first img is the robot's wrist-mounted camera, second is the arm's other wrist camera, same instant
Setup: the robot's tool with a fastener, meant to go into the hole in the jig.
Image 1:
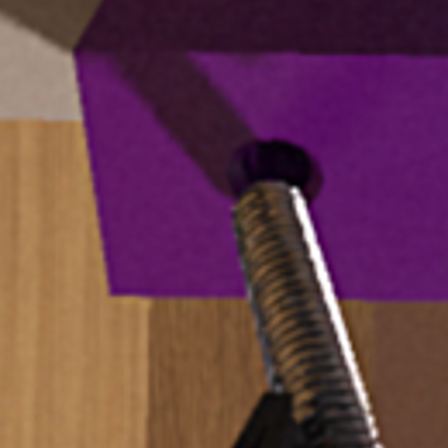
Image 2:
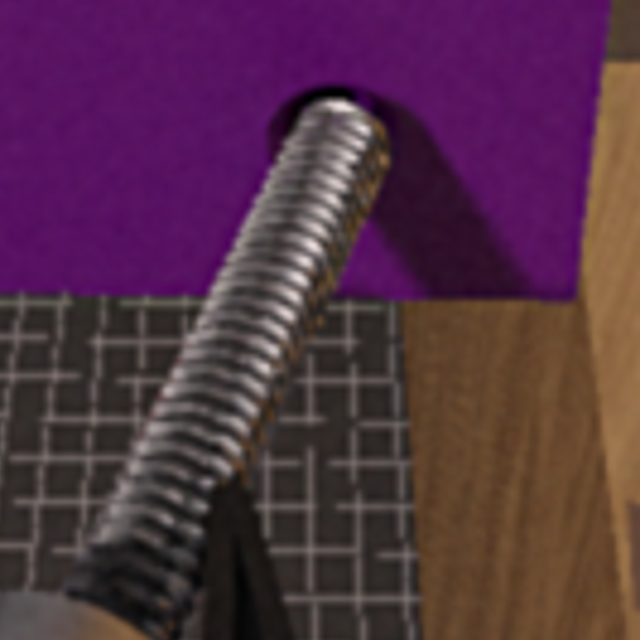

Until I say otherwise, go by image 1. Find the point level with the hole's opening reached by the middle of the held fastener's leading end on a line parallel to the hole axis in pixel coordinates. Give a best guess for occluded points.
[270, 192]
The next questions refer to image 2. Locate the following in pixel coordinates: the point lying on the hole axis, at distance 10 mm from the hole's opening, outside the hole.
[339, 225]
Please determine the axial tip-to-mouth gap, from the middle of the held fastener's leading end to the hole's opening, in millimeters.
3 mm
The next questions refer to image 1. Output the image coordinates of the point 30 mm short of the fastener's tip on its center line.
[318, 402]
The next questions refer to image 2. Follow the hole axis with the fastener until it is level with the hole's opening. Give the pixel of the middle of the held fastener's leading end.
[344, 115]
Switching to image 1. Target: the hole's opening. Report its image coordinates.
[275, 175]
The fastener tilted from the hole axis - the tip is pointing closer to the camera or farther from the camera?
farther
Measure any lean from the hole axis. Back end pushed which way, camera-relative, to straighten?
Away from the camera.
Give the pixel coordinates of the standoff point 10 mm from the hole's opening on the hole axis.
[257, 237]
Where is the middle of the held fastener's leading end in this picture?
[265, 209]
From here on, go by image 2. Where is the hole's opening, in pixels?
[334, 139]
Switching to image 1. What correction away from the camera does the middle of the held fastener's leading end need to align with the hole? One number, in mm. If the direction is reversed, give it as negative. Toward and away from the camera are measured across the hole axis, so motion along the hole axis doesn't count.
-3
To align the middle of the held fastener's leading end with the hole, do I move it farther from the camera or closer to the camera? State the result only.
closer
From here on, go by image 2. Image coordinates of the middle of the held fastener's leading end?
[345, 137]
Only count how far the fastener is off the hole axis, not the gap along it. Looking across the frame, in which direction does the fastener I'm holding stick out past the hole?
To the right.
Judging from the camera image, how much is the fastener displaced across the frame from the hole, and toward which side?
1 mm toward the right
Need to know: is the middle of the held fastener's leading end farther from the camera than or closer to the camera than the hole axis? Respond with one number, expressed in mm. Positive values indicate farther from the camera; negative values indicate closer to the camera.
-2
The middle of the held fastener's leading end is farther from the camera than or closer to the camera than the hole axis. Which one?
closer
